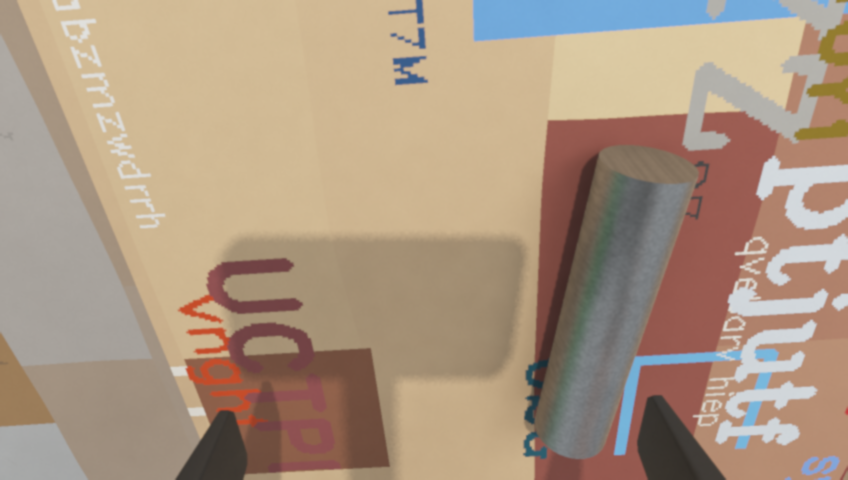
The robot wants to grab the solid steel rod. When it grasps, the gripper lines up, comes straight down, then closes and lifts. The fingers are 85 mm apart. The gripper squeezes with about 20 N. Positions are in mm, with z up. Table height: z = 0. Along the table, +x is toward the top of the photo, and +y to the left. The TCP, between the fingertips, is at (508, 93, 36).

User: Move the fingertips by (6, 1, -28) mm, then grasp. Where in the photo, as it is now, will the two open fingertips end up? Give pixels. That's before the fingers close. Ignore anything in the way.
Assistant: (261, 328) and (602, 315)

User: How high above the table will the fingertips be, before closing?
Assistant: 8 mm

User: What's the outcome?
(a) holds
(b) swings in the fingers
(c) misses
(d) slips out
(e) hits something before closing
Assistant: e
